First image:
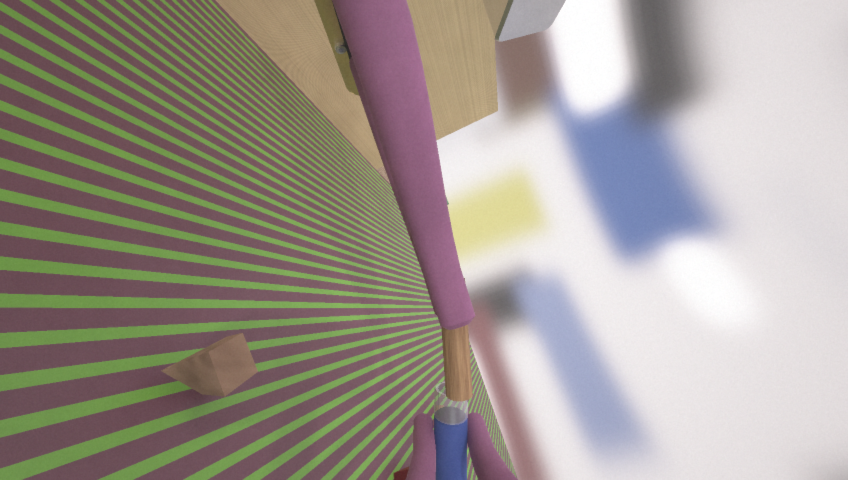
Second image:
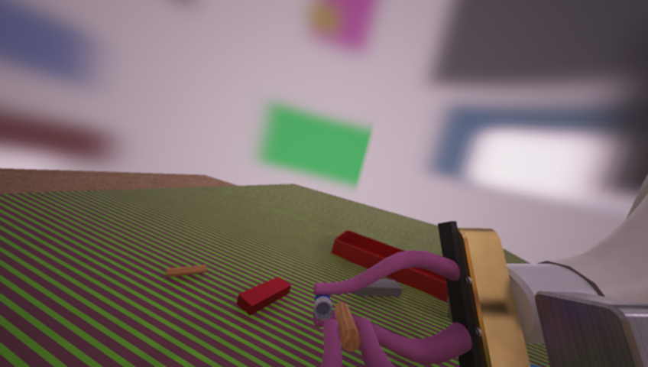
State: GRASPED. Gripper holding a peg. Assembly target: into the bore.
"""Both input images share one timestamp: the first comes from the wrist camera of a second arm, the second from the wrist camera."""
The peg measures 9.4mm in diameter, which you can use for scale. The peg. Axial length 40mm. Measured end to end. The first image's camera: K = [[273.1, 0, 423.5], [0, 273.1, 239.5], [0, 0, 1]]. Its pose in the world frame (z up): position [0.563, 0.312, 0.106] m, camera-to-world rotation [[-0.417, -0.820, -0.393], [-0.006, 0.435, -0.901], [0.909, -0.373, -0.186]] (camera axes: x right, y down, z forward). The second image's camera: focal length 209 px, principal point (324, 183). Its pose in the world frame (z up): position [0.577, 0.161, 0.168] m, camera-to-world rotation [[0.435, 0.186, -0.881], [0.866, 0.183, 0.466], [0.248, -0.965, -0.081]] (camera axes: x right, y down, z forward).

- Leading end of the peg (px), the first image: (459, 394)
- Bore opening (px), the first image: (451, 388)
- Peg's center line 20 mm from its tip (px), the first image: (455, 336)
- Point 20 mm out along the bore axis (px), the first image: (451, 336)
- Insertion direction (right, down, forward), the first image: [-0.02, 1.00, -0.05]
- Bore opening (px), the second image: (323, 310)
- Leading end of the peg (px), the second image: (341, 309)
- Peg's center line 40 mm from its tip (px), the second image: (350, 340)
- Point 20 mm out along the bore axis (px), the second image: (324, 319)
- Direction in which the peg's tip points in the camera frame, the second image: [-0.03, 0.23, 0.97]
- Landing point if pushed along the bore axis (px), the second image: (340, 308)
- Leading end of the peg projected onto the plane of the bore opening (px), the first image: (459, 405)

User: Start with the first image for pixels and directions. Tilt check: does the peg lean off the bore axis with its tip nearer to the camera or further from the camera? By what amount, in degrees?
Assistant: Further, 0.9 degrees

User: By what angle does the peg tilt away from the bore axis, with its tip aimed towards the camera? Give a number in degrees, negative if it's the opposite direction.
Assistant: -0.9

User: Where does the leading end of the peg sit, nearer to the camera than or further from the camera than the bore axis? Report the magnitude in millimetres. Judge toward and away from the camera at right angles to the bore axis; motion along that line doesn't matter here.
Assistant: Nearer, 11.6 mm

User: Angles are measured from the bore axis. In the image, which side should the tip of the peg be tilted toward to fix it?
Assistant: Left

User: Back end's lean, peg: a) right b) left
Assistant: b
